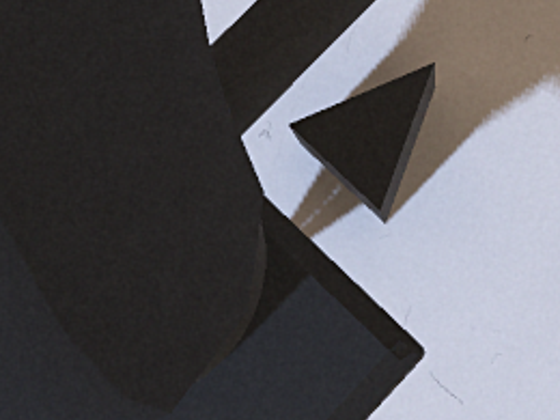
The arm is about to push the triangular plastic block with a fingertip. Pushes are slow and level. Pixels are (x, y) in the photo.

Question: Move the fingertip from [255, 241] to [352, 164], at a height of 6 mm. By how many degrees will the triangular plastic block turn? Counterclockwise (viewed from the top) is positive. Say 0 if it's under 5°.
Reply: 0
